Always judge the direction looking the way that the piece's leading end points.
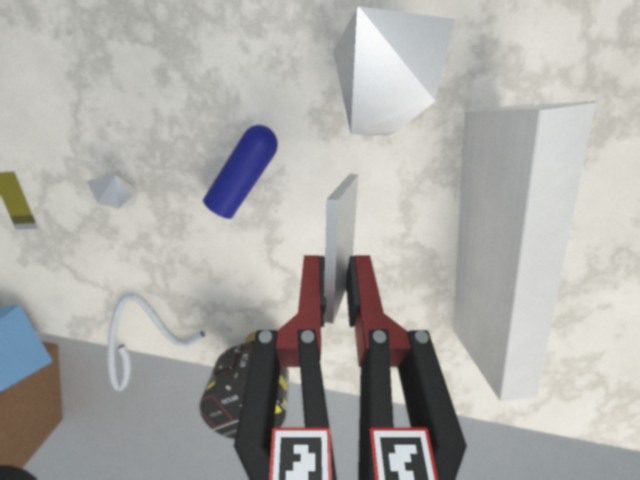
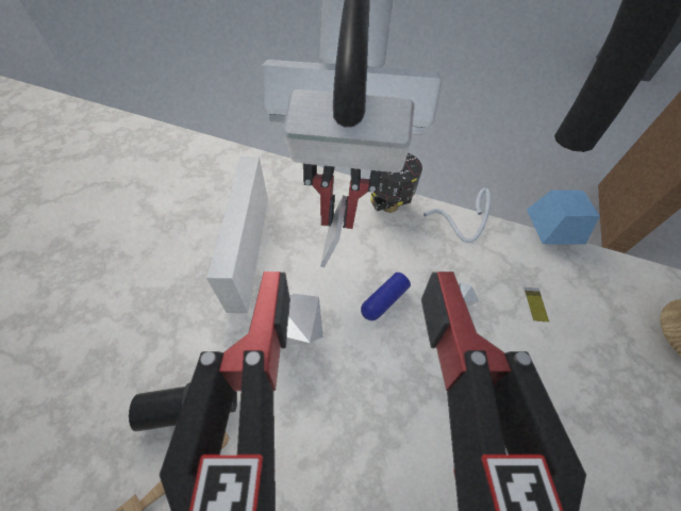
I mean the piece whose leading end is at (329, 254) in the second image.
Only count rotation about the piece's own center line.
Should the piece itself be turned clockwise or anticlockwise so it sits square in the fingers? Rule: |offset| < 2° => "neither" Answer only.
clockwise
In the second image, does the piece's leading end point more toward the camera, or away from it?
toward
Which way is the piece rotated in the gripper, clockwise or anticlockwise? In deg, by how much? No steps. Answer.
anticlockwise, 17°
